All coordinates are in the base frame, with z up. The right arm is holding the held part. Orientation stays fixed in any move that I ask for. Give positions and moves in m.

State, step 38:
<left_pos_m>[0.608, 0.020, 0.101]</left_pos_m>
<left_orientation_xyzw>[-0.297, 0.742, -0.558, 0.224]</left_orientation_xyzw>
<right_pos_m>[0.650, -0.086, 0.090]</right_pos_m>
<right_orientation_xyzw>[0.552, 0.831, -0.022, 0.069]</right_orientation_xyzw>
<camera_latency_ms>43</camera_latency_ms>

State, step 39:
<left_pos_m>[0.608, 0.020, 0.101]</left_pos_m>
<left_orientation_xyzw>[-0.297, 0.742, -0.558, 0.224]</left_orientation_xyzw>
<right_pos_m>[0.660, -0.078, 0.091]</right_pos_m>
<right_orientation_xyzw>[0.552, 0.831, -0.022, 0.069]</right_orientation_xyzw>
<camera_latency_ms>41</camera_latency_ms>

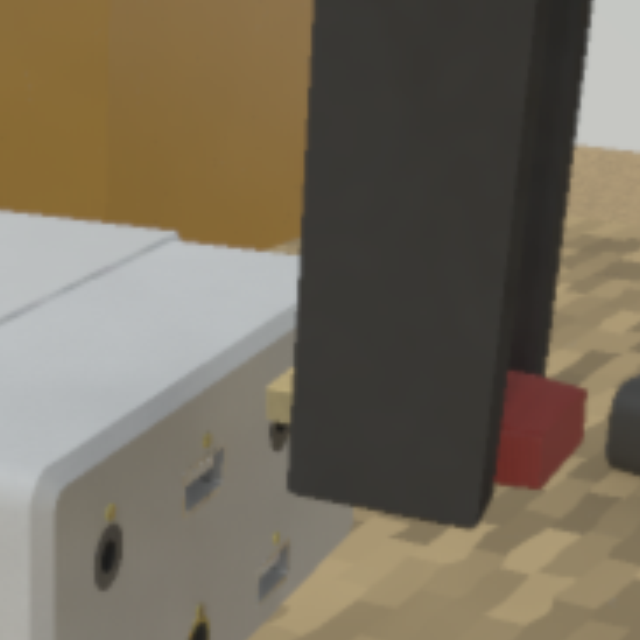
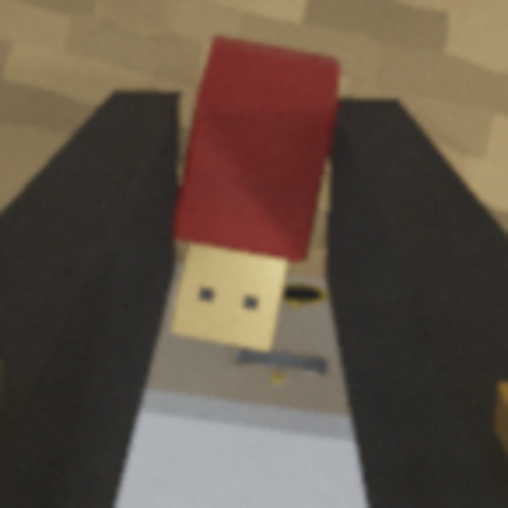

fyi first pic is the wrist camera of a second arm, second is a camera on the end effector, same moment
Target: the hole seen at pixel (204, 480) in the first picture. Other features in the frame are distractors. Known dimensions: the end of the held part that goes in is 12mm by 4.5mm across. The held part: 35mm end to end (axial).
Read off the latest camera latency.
41 ms
